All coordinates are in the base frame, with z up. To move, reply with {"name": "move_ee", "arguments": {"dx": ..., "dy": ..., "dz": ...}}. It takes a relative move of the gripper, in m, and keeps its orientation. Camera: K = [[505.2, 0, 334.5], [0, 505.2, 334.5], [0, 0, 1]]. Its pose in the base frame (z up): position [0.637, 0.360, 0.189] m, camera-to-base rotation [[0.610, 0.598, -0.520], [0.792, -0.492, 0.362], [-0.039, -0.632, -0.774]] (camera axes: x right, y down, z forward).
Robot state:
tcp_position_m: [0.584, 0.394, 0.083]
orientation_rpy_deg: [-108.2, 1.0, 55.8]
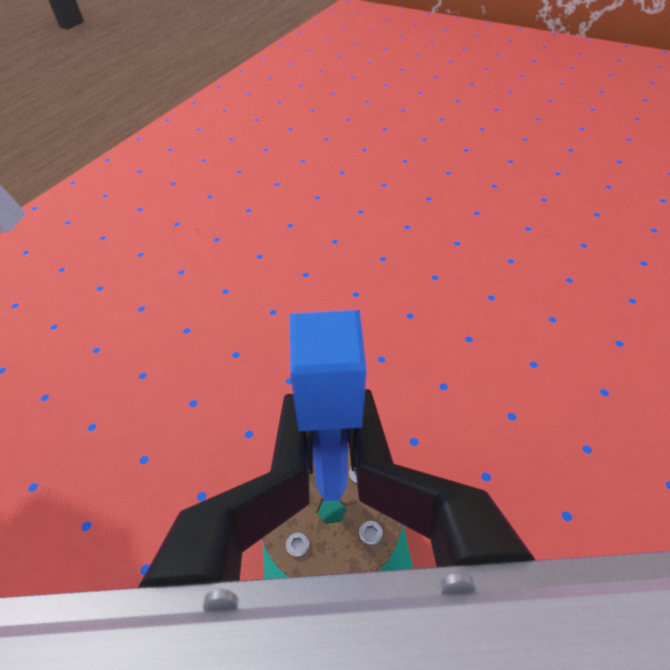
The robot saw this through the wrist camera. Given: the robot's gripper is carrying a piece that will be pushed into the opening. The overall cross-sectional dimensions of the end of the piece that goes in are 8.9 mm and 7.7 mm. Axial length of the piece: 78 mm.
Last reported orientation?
[-108.2, 1.0, 55.8]
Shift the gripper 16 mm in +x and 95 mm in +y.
{"name": "move_ee", "arguments": {"dx": 0.016, "dy": 0.095, "dz": 0.000}}
